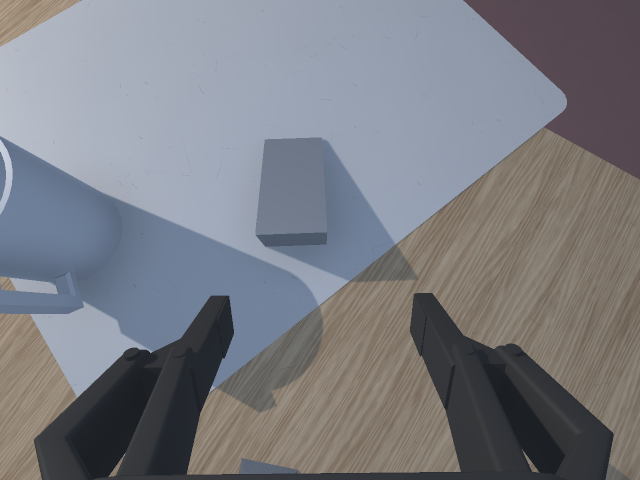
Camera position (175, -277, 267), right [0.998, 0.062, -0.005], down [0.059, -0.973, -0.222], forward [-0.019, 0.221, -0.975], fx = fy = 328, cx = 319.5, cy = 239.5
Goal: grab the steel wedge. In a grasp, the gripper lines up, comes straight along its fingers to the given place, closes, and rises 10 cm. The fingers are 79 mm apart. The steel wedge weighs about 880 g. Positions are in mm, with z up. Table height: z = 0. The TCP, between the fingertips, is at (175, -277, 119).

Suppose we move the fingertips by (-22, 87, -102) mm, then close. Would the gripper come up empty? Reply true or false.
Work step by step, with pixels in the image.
Open fingertips: (251, 202) and (350, 201)
Their height above the table: 17 mm
Way in: clear.
The fingers overlap it by 37 mm from their tips.
Width at the pads: 50 mm
Once gripped, the pads press on it head-on.
Weight: about 880 g
Center of mass: (293, 200)
The pads can hold that.
Answer: false

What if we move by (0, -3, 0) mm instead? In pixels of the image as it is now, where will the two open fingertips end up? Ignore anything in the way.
(230, 322) and (411, 320)

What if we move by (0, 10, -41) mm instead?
(253, 296) and (392, 295)

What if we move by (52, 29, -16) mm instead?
(350, 262) and (506, 260)

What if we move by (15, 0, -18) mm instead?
(272, 316) and (433, 314)
